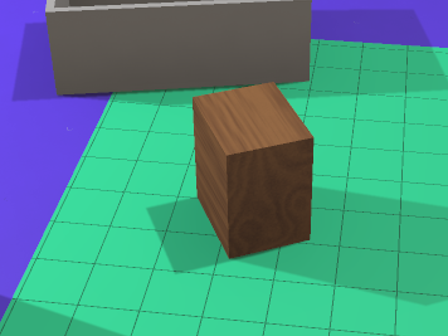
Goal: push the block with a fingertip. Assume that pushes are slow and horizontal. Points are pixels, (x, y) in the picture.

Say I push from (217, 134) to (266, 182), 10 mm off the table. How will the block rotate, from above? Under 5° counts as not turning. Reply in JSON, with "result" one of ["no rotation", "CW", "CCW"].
{"result": "CW"}
